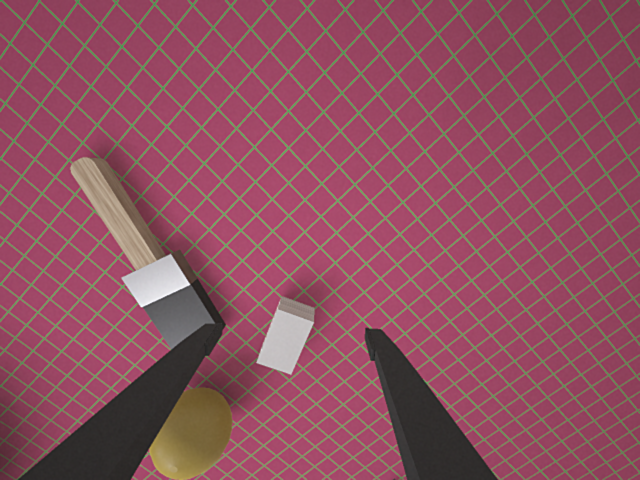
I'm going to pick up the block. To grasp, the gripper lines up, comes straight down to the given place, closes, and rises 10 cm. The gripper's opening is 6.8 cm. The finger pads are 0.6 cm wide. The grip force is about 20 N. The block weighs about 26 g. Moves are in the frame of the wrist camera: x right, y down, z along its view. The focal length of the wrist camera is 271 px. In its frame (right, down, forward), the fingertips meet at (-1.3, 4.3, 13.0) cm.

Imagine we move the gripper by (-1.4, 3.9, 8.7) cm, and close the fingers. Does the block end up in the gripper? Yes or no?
Yes

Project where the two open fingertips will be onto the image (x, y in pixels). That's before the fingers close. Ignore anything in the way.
(243, 341) and (328, 343)

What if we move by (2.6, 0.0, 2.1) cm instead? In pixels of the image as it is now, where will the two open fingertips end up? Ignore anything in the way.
(283, 315) and (405, 319)

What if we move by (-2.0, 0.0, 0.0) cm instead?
(181, 328) and (323, 332)
